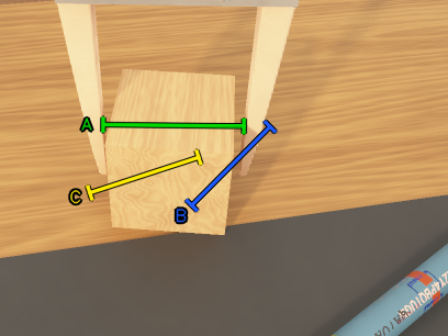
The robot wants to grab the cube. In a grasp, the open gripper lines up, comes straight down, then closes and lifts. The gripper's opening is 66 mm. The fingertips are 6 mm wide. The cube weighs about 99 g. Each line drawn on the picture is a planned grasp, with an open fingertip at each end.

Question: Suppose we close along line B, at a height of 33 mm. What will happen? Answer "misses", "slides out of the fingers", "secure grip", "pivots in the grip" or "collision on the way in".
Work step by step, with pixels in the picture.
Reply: Open fingertips: [191, 205] and [270, 126]
Way in: clear.
The fingers overlap it by 22 mm from their tips.
They meet a corner or a slope.
That's too steep for friction to hold.
Answer: slides out of the fingers
